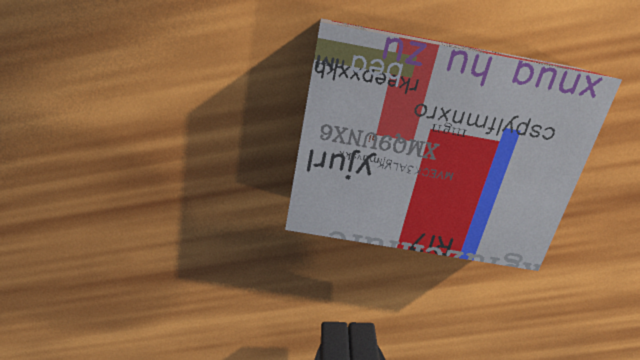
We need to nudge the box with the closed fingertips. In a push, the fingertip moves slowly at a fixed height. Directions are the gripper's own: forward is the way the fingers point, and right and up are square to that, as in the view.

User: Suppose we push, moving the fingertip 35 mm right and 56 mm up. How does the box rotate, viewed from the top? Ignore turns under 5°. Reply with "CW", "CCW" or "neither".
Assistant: CCW
